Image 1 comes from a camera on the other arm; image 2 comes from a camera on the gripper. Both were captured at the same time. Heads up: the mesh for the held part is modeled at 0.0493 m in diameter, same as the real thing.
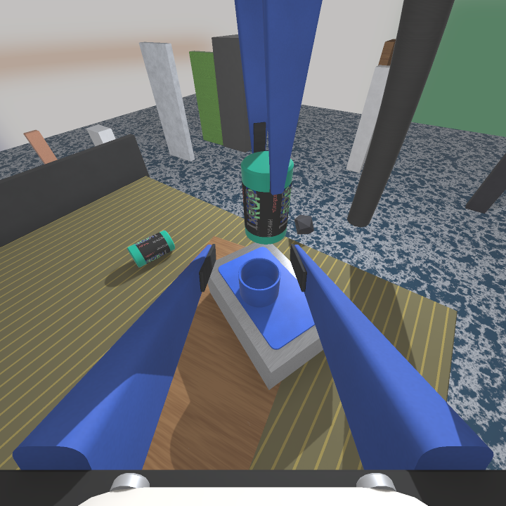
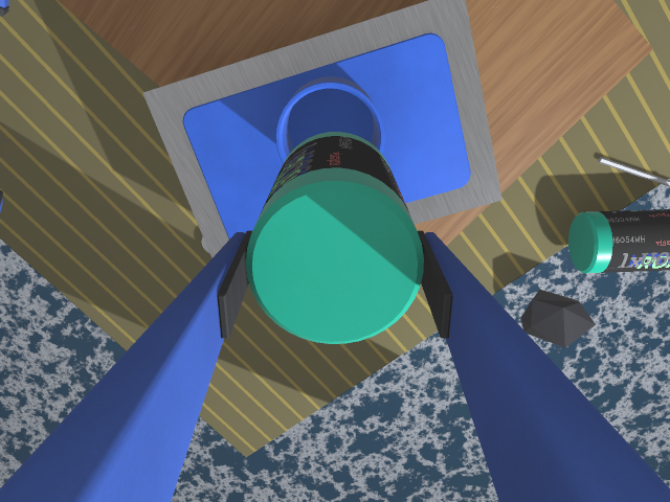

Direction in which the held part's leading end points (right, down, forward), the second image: [0.00, -0.37, 0.93]
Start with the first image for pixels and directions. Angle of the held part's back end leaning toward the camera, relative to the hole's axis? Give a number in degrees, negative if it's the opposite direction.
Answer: 0
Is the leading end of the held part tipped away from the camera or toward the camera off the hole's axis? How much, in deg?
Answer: 0 degrees
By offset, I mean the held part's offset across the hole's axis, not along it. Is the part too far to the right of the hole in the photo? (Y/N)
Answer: Y
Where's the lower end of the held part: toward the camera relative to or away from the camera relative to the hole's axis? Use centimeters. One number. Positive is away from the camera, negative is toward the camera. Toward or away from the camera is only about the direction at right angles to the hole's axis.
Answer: 0.54
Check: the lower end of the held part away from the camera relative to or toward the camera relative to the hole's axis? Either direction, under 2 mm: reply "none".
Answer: Away
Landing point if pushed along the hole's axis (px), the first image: (264, 269)
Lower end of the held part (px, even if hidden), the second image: (335, 189)
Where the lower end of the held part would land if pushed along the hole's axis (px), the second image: (335, 154)
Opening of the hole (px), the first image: (259, 272)
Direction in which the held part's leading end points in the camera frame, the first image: [0.02, 0.69, 0.73]
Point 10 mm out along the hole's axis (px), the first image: (259, 268)
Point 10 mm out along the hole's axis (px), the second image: (330, 142)
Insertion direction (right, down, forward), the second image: [0.00, -0.38, 0.93]
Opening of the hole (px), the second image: (330, 138)
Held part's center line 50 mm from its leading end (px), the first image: (266, 194)
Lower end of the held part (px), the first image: (265, 231)
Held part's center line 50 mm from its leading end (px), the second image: (335, 227)
